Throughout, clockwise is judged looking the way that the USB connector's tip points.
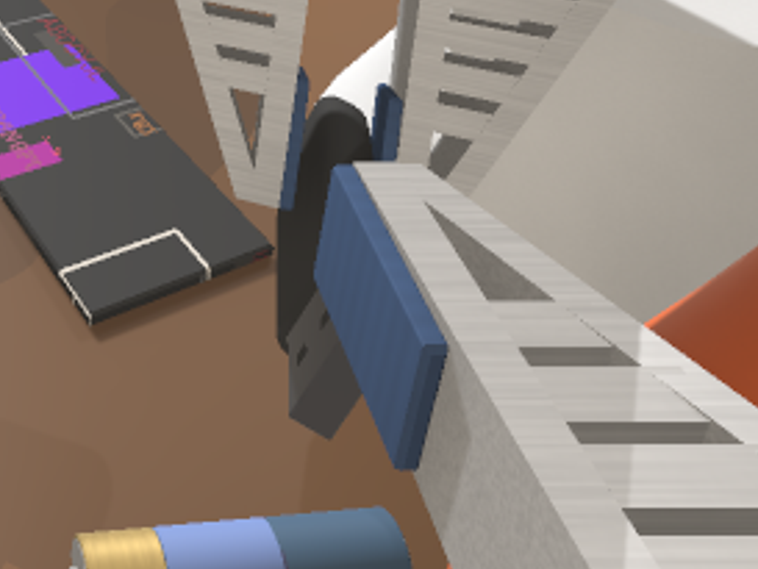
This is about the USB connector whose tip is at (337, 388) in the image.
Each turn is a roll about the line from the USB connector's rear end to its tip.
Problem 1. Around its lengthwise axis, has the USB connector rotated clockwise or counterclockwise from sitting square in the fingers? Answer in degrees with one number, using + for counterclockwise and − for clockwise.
+18
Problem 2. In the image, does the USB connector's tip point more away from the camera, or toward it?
toward
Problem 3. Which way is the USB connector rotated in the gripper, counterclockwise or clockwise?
counterclockwise
